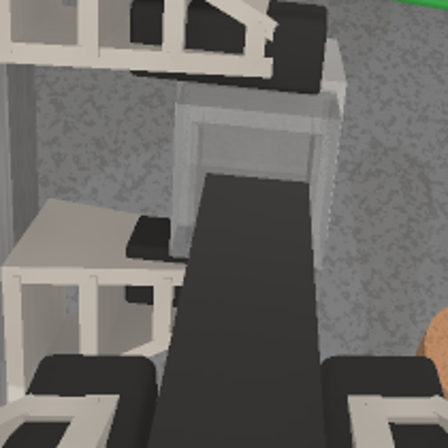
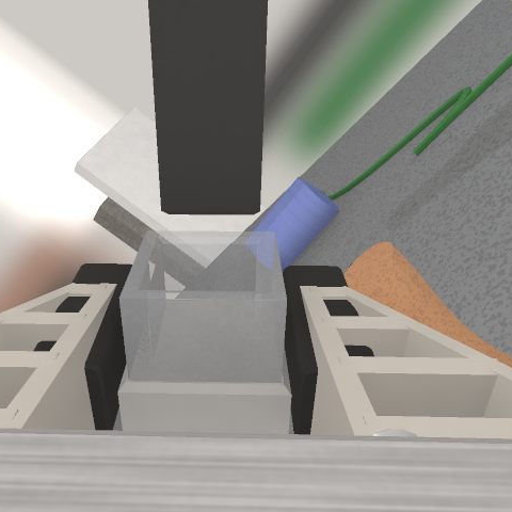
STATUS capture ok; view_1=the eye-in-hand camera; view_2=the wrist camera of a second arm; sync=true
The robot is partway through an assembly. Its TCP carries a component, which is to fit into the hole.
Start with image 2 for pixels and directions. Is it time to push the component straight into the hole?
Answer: Yes. It's lined up and straight, so slide it straight in.
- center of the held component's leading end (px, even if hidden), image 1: [253, 222]
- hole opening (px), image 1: [252, 190]
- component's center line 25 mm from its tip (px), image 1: [247, 302]
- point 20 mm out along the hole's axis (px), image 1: [247, 242]
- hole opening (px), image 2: [207, 260]
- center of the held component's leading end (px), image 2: [212, 200]
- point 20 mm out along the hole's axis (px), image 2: [204, 138]
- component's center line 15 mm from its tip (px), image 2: [211, 100]
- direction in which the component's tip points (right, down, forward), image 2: [0.01, 0.89, 0.45]
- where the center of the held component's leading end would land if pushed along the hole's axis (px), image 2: [213, 259]
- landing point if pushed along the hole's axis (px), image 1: [255, 197]
